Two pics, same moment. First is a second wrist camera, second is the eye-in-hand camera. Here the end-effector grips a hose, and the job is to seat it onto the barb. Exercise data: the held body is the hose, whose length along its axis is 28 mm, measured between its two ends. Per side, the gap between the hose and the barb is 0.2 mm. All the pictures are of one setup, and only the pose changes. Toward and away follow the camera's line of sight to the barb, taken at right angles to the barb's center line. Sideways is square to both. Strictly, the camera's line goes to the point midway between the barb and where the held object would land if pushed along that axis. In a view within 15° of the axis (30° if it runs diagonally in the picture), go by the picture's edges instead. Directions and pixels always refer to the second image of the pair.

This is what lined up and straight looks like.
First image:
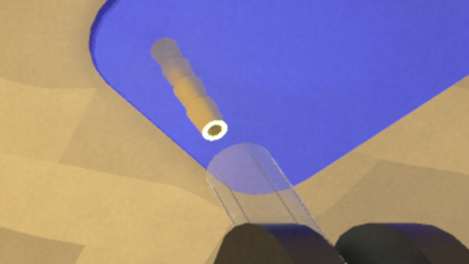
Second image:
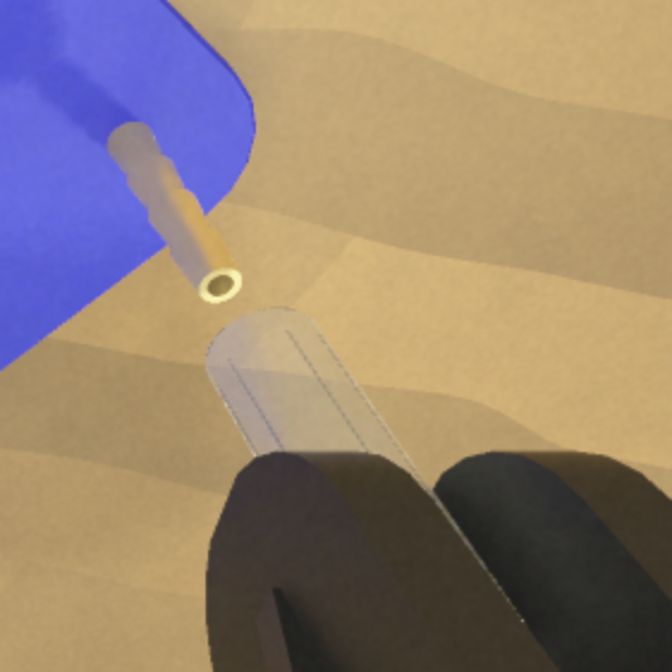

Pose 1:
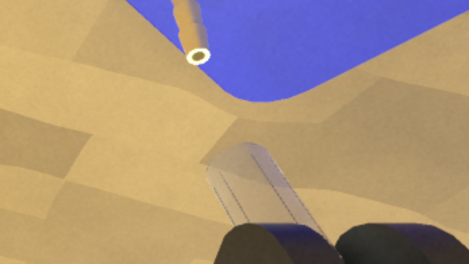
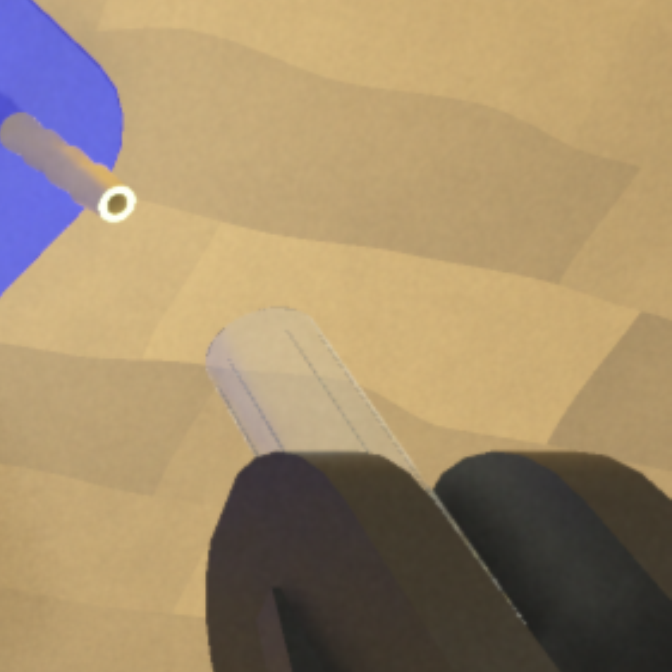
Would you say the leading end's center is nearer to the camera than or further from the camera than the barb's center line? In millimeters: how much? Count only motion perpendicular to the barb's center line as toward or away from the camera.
further, 1.7 mm
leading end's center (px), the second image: (260, 349)

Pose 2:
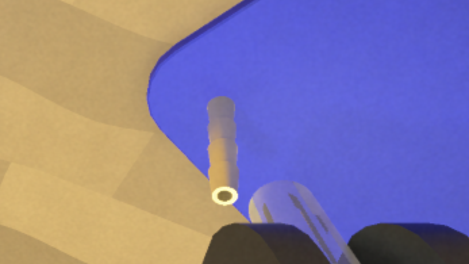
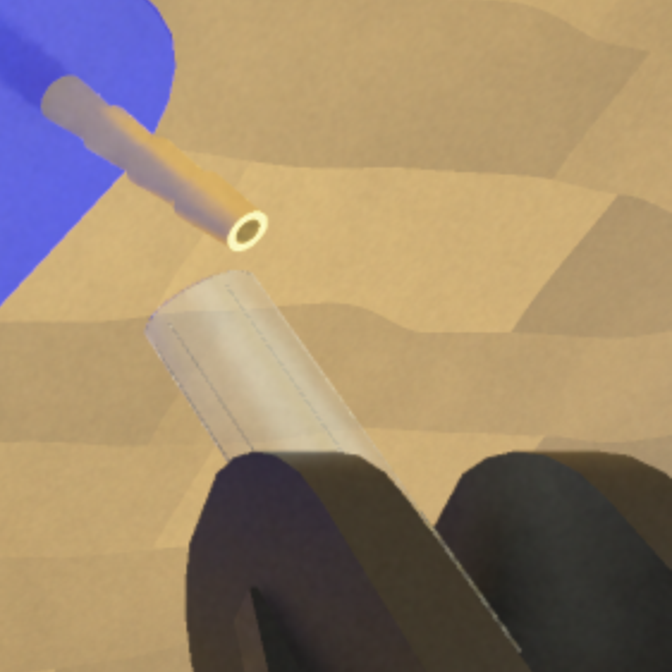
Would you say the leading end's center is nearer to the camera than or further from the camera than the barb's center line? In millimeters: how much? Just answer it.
nearer, 3.5 mm
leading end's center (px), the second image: (197, 303)

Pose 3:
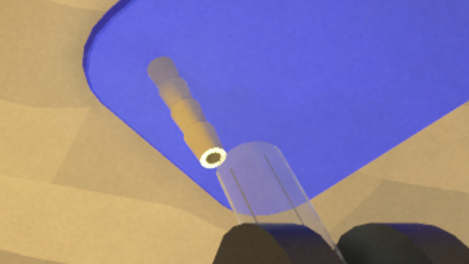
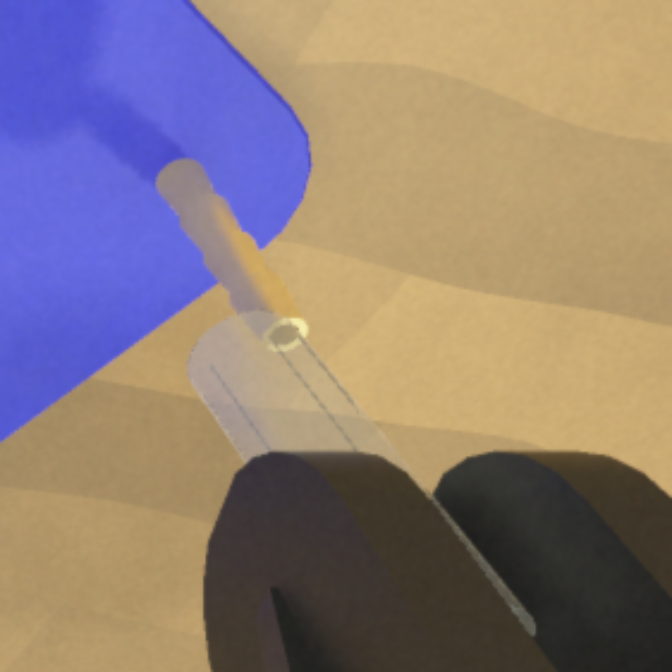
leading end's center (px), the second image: (240, 352)
